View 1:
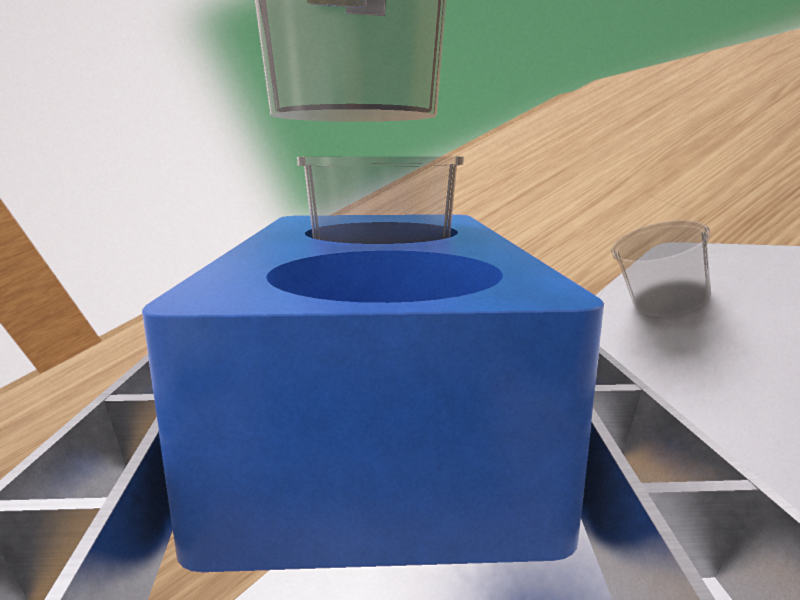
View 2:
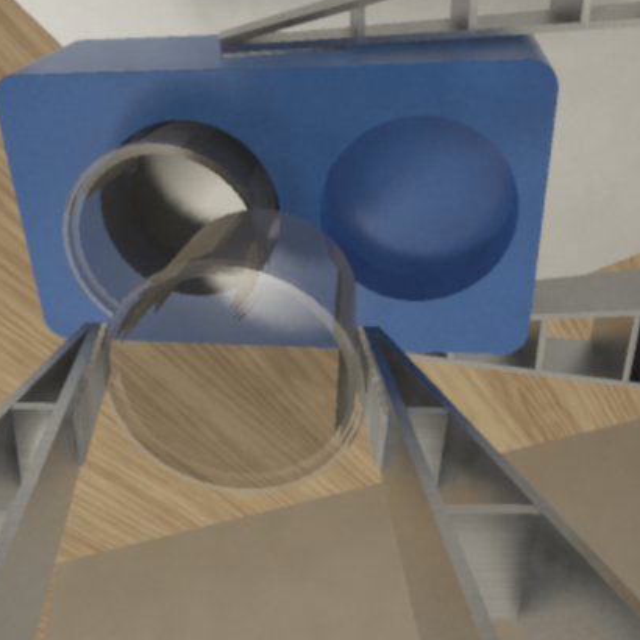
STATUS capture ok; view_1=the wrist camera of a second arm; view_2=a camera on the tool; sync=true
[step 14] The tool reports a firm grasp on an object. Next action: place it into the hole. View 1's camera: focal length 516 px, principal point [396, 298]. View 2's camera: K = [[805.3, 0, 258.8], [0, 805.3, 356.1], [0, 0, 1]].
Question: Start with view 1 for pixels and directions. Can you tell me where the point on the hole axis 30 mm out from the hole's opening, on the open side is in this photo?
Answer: [383, 78]

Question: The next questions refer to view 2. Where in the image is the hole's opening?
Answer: [416, 214]

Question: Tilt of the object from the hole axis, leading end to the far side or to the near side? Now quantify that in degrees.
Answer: 0 degrees

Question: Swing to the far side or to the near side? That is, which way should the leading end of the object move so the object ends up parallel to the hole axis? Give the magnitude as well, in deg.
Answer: 0 degrees

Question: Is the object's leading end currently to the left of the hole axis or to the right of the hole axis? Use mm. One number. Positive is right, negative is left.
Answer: -24.6

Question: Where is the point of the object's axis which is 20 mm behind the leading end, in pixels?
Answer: [243, 352]

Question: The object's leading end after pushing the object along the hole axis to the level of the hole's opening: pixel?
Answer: [287, 238]

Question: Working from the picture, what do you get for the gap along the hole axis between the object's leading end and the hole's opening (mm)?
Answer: 26.4 mm

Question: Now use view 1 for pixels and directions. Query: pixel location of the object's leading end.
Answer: [354, 116]

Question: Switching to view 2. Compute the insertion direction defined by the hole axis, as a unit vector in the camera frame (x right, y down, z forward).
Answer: [0.18, -0.52, 0.84]

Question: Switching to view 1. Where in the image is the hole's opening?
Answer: [385, 271]

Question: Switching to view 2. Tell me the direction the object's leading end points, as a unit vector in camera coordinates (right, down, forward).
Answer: [0.18, -0.52, 0.84]

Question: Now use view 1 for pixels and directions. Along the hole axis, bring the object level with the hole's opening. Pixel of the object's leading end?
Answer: [357, 245]

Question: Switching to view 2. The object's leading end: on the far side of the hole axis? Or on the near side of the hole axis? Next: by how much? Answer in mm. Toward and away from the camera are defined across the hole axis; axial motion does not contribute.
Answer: far side, 10.9 mm

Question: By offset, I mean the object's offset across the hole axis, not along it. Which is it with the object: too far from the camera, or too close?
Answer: Too far from the camera, 10.9 mm.

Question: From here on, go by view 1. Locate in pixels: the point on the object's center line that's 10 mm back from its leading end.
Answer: [353, 62]

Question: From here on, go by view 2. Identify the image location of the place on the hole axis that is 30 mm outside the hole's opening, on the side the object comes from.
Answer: [413, 280]

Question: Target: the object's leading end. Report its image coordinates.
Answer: [265, 295]

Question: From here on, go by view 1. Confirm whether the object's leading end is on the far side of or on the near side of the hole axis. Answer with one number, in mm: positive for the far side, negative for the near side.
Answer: +26.4

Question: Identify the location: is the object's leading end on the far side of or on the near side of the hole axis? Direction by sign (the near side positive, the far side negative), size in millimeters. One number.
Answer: -26.4
